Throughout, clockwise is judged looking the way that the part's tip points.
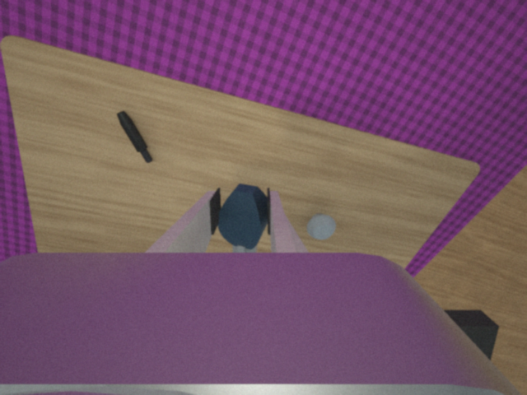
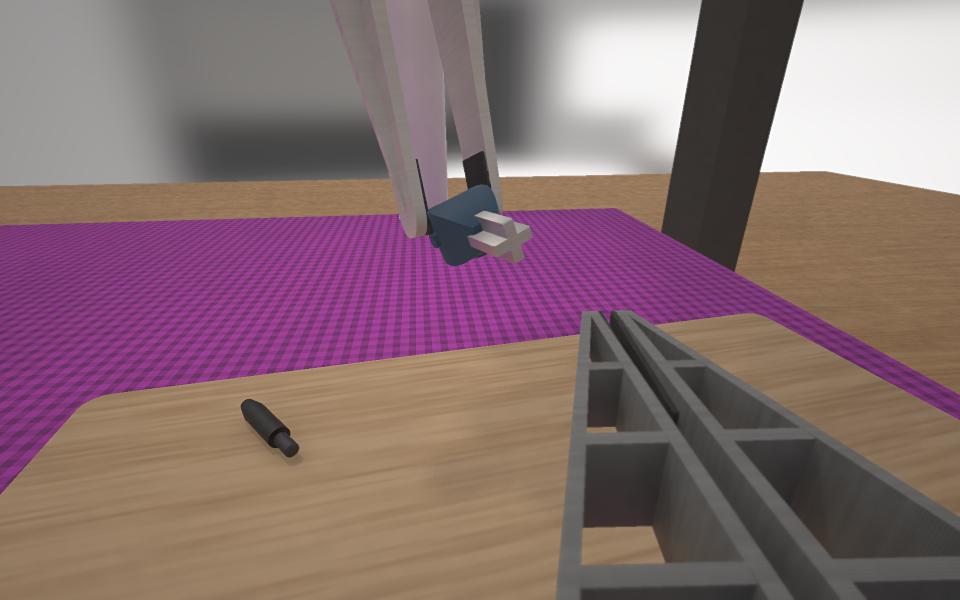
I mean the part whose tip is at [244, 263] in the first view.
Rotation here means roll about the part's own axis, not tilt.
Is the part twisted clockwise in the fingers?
yes

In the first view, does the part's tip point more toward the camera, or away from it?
away

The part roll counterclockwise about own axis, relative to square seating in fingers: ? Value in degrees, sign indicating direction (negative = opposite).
-16
